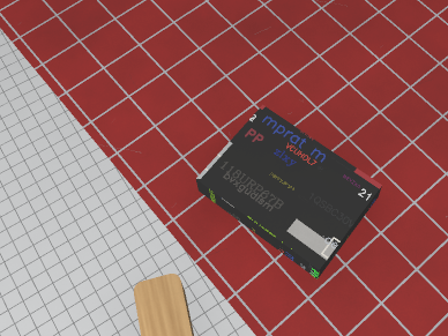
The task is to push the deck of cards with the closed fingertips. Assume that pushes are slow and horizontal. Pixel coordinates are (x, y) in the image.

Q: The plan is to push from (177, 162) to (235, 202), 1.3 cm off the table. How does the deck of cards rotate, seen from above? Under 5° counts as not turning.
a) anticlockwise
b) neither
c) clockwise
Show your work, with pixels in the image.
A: In the image, it goes mostly right.
The center of mass is at (288, 188).
The push's line passes below the center of mass.
Pushing right, below the center of mass, turns it counterclockwise.
Answer: a
